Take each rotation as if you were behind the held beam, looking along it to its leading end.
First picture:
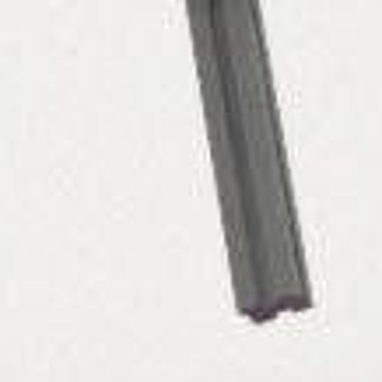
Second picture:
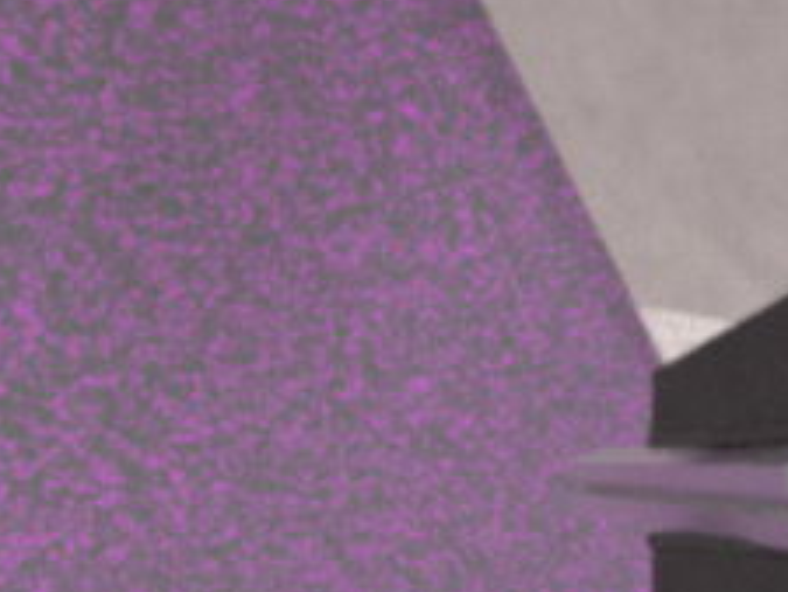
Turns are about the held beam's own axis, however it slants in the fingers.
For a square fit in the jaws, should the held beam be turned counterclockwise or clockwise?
Clockwise

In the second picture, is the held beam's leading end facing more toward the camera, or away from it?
Away
